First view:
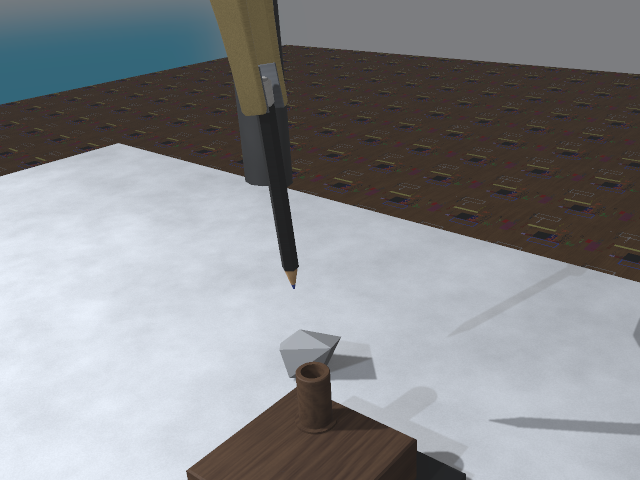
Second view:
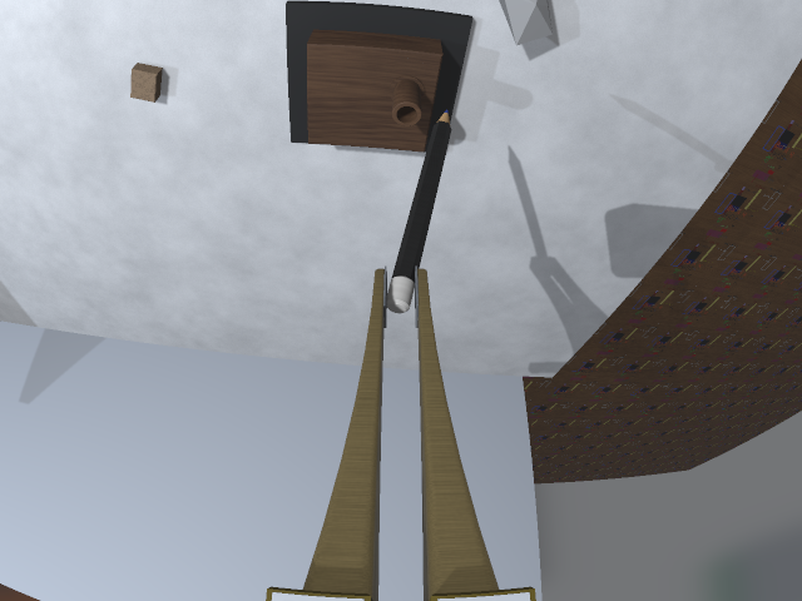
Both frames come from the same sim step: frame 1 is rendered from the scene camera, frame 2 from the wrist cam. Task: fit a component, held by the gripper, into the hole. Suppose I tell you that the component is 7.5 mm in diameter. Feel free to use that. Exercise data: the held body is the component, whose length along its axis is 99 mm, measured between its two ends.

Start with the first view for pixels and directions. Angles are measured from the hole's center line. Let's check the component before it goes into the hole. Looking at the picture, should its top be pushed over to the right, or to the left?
Right

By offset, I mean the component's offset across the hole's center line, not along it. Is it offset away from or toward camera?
Away

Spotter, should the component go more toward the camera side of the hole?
Yes

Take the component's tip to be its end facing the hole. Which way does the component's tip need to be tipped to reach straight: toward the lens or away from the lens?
Toward the lens, by 12°.
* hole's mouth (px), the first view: (312, 371)
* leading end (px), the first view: (294, 288)
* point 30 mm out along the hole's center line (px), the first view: (308, 310)
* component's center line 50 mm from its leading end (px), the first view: (279, 195)
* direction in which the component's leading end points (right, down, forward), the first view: [0.09, 0.80, 0.60]
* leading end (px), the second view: (447, 110)
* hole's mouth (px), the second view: (406, 114)
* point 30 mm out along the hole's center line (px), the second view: (407, 149)
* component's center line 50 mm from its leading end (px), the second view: (426, 189)
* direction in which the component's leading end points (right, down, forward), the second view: [0.21, -0.84, 0.49]
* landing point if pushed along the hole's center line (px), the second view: (443, 81)
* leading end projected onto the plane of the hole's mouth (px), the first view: (298, 340)

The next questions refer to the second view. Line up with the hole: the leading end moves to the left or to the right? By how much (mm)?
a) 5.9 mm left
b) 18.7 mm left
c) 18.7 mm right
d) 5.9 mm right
b

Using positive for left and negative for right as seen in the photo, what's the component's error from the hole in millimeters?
-18.7 mm

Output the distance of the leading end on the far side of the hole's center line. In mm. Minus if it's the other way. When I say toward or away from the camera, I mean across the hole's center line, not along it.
-17.9

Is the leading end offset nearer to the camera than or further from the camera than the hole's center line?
nearer

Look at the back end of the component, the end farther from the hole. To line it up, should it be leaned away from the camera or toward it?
Toward it

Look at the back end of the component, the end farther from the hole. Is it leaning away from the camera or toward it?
Away
